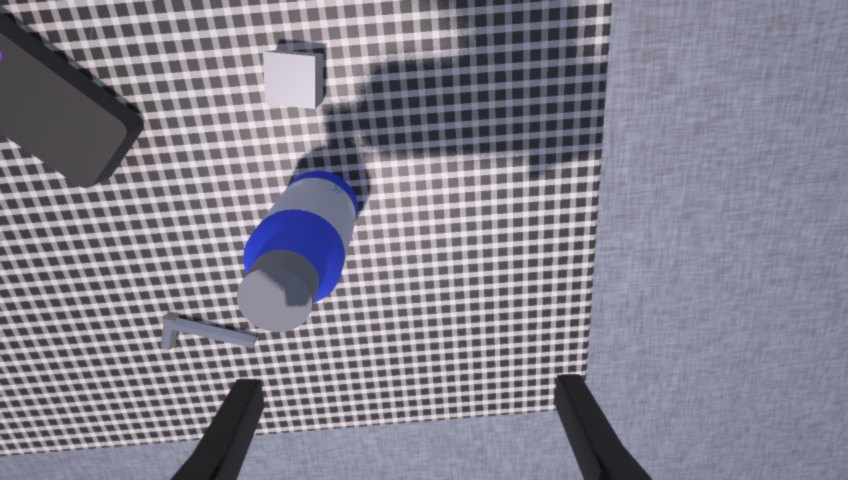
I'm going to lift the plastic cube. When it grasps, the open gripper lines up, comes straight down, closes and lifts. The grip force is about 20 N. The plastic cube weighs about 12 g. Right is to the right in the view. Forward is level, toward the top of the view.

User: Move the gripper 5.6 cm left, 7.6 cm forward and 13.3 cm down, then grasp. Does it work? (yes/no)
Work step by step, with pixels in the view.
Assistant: Open fingertips: (200, 81) and (382, 82)
Their height above the table: 1.7 cm
Way in: clear.
The fingers overlap it by 0.6 cm from their tips.
Width at the pads: 2.4 cm
Once gripped, the pads press on it head-on.
Weight: about 12 g
Center of mass: (295, 78), 0.1 cm horizontally from the middle of where it's gripped
The pads can hold that.
Answer: yes

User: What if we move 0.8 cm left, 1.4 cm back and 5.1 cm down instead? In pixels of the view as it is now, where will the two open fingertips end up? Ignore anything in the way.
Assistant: (280, 333) and (496, 331)

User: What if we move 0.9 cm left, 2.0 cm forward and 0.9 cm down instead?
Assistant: (230, 320) and (523, 316)
